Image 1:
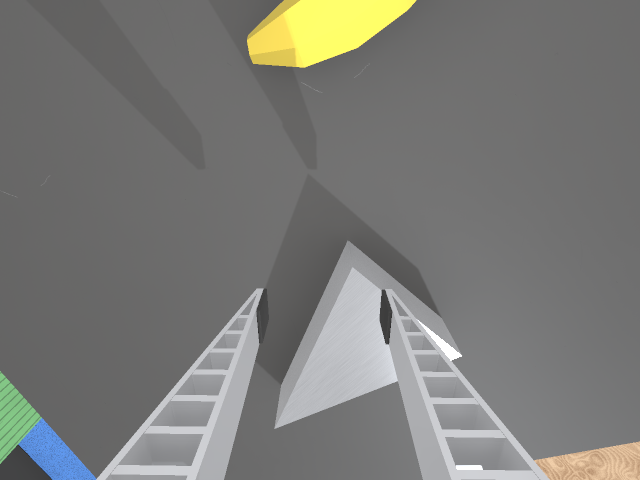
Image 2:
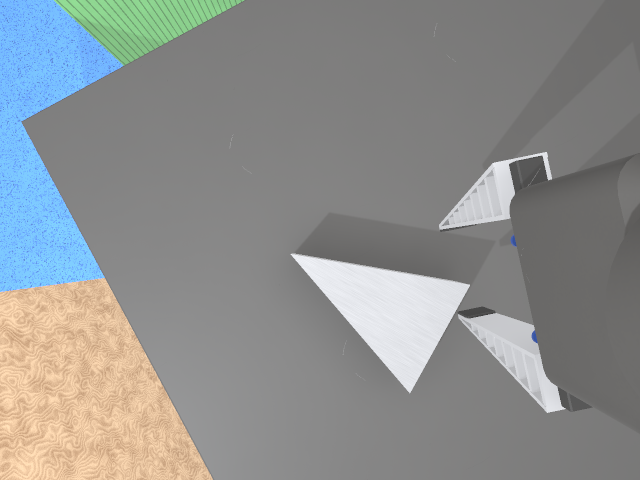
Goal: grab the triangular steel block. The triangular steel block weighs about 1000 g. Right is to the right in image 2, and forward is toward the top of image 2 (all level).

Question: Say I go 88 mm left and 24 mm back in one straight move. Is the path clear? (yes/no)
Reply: yes
